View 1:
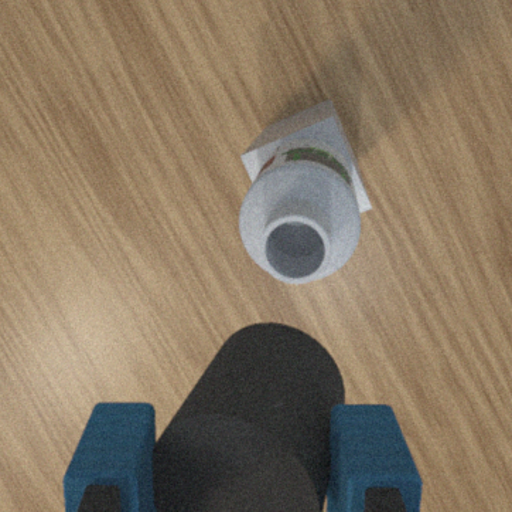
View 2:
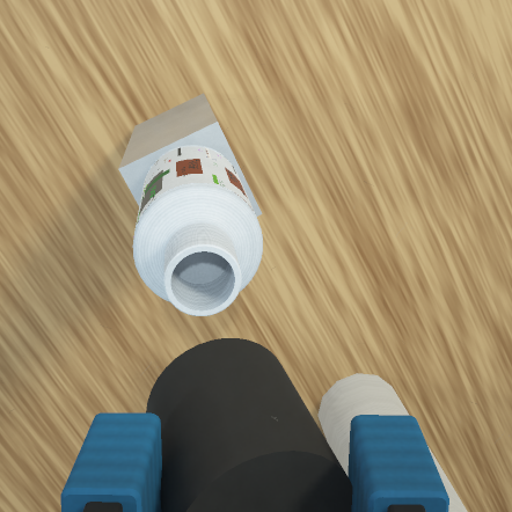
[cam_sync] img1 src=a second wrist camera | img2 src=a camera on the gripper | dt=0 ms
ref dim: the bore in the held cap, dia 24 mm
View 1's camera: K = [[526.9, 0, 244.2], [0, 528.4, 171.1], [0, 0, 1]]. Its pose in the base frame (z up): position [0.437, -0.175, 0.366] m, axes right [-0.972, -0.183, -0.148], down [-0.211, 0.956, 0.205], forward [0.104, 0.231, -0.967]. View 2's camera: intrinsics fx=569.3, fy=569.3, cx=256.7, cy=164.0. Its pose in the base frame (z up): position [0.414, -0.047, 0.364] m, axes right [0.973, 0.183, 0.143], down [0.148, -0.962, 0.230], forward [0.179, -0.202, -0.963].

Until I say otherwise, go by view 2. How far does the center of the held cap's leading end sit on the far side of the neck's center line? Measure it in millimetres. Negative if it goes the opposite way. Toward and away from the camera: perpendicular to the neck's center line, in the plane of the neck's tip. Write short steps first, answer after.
View 2: leading end at (219, 402), neck at (203, 281)
View 1: leading end at (277, 384), neck at (294, 250)
Let g be the gap along the axis, d the offset away from view 2's camera, and s the offset to the right in view 2
s ≈ 0.3 mm
In view 2 it looks 22.1 mm out along the axis: 0.42 g + 0.91 d = 22.1
In view 1 it looks 26.5 mm out along the axis: 0.35 g - 0.91 d + 0.2 s = 26.5
Solving: g = 63.0 mm, d = -4.8 mm
=> -4.8
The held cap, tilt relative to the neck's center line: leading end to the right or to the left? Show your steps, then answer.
Leading end at (219, 402)
20 mm back along its center line: (249, 484)
If it were straight, that would be at (229, 486)
The difference has a component of 20.2 px to the right
At about 6.67 px/mm, that's 20.2 / 6.67 = 3.0 mm
Its tail end leans asin(3.0 / 20) = 9° that way, so its leading end points to the left
=> Left
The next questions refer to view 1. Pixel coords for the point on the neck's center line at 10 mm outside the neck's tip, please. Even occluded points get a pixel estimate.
(292, 262)
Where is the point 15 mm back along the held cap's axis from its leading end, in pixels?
(256, 433)
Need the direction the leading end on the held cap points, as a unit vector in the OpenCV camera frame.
[0.30, -0.19, 0.94]
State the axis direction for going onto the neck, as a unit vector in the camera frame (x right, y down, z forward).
[0.15, -0.21, 0.97]
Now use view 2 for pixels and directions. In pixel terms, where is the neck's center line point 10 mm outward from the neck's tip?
(205, 297)
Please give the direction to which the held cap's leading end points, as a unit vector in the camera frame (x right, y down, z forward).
[-0.29, -0.23, 0.93]
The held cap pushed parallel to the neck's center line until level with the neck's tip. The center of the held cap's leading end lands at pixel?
(202, 266)
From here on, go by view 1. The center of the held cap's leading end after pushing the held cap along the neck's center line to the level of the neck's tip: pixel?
(295, 265)
